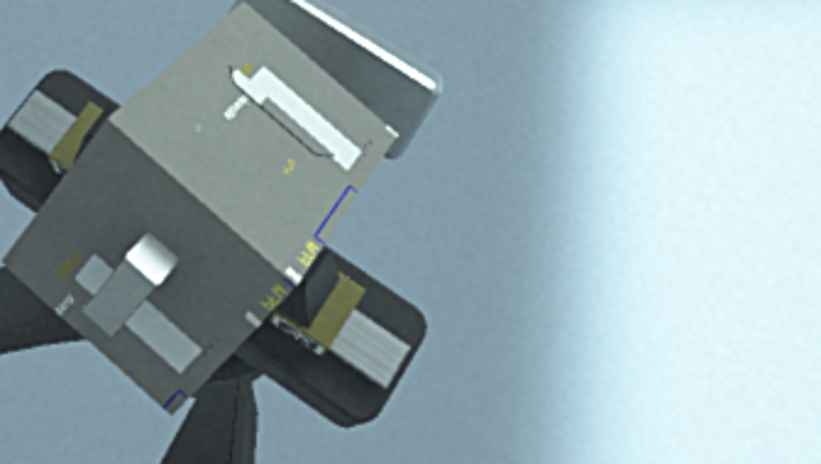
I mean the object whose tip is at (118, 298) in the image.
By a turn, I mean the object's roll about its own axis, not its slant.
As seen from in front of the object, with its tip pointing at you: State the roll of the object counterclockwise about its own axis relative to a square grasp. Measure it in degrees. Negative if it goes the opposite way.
-9
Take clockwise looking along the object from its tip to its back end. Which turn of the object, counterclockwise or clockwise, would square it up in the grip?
Counterclockwise
